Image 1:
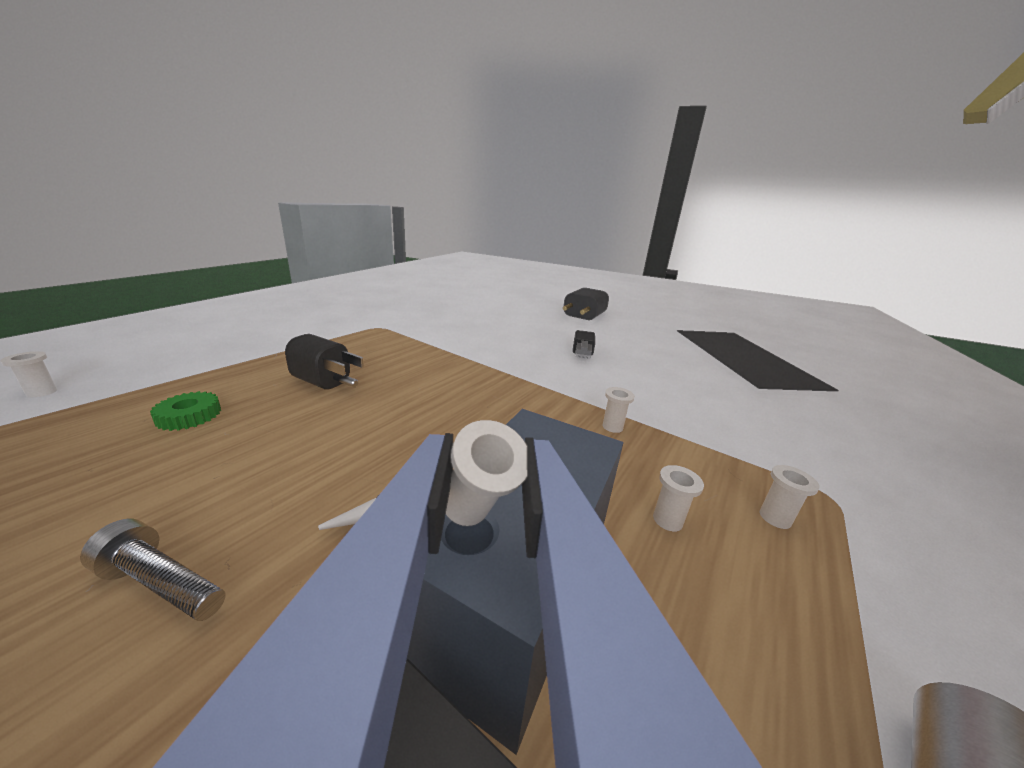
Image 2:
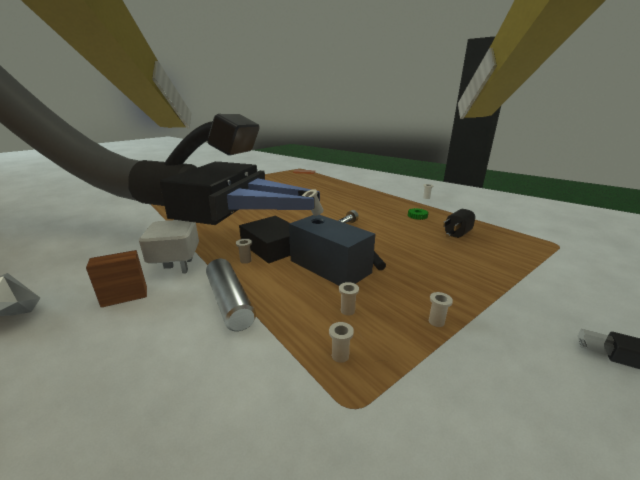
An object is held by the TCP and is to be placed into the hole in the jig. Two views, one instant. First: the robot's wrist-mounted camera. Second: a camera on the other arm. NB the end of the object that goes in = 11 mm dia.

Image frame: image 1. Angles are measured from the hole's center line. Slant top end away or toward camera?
away
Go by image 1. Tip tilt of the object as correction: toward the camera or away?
As correction, the tip should be tilted 21° toward the camera.
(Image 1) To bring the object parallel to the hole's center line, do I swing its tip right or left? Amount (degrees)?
Right, 13 degrees
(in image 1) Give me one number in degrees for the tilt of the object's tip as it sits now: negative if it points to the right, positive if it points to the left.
+13°
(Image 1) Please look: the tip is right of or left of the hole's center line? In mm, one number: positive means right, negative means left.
-1.0
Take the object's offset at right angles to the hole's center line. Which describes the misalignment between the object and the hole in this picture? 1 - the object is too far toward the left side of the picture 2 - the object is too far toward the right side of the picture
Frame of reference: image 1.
1
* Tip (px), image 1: (466, 500)
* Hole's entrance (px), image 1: (469, 529)
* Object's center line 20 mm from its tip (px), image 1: (491, 455)
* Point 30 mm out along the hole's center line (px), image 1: (473, 419)
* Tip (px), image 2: (318, 212)
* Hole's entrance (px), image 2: (318, 221)
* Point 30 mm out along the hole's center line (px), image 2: (317, 190)
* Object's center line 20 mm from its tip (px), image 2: (309, 194)
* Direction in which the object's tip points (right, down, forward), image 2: [0.39, 0.76, 0.52]
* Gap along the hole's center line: 8.6 mm
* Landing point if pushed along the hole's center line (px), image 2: (318, 220)
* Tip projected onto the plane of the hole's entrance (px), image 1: (465, 528)
